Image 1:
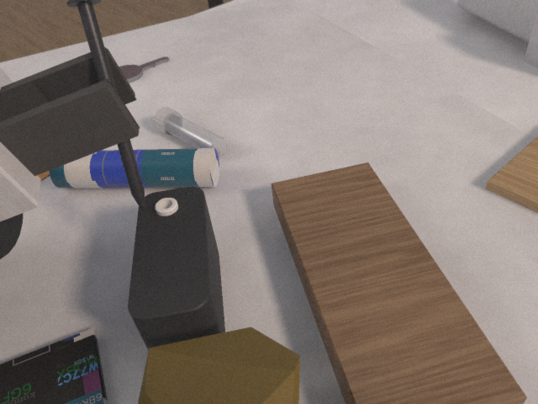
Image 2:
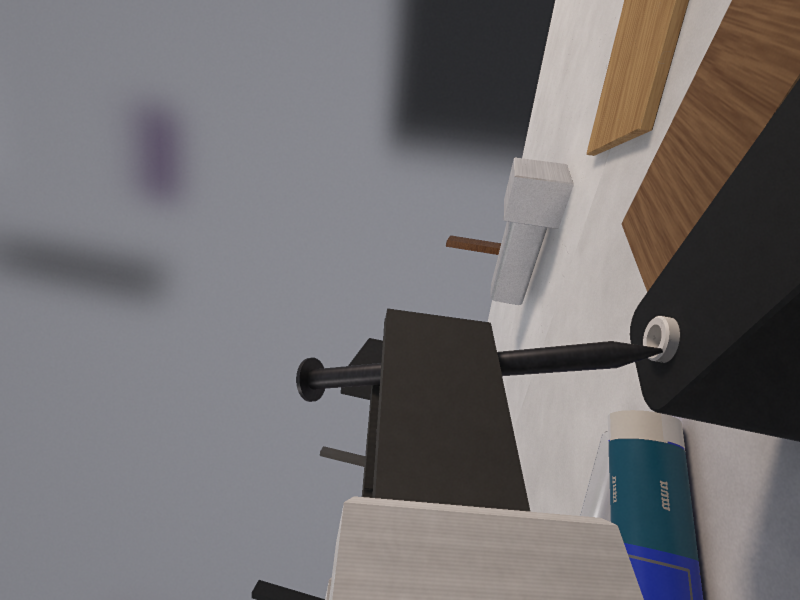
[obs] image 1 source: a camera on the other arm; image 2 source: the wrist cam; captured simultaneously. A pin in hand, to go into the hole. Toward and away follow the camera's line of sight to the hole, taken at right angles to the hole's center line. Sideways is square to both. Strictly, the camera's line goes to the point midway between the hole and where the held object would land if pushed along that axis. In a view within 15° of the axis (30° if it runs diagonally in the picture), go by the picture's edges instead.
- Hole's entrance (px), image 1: (165, 204)
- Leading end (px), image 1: (143, 211)
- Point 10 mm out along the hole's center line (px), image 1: (159, 184)
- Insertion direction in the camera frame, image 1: [0.09, 0.74, 0.67]
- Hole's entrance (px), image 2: (653, 337)
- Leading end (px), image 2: (662, 350)
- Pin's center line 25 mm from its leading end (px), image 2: (512, 362)
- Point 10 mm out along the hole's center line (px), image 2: (599, 328)
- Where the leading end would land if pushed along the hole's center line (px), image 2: (679, 353)
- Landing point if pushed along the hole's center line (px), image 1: (145, 216)

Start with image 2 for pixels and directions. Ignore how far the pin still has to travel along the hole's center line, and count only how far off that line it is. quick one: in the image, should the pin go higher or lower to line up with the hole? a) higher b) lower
a

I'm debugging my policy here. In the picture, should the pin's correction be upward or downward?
Upward

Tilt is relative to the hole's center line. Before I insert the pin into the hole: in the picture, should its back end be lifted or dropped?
Lifted

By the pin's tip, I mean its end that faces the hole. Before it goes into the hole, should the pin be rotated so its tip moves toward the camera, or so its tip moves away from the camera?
It should be rotated so its tip moves away from the camera.

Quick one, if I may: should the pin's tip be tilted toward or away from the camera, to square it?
Away

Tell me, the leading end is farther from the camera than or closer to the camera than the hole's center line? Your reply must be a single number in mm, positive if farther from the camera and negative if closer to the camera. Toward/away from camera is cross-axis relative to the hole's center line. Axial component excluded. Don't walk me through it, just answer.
-9.2

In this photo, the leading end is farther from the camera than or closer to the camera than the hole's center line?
Closer
